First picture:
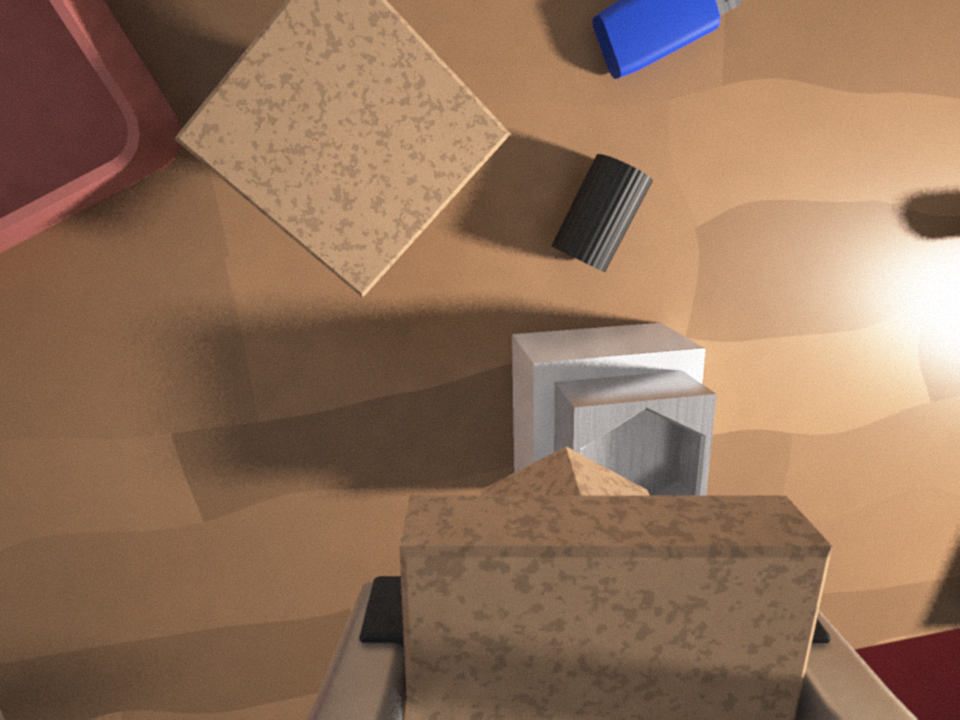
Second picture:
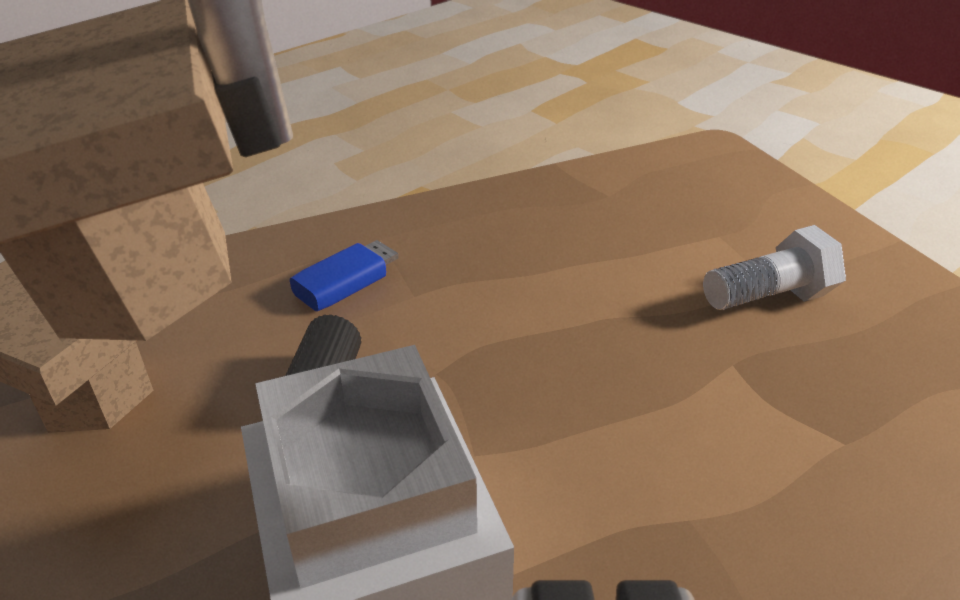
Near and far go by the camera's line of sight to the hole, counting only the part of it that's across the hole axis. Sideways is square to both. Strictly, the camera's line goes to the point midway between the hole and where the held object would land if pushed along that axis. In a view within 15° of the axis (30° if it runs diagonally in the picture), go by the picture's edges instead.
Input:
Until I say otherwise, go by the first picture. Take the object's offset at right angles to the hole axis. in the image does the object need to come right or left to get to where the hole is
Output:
right
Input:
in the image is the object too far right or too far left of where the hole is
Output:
too far left
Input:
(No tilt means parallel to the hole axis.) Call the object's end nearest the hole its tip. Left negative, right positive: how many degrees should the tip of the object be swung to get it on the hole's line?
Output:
-7°
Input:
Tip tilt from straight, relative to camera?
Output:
5° away from the camera.
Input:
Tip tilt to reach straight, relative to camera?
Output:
5° toward the camera.
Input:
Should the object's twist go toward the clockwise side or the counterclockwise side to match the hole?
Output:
counterclockwise
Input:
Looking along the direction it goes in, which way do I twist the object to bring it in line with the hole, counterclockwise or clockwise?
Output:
Twist it 2° counterclockwise.
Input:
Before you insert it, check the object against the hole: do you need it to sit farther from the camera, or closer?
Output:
Farther
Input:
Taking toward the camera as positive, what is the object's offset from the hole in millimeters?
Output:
32 mm
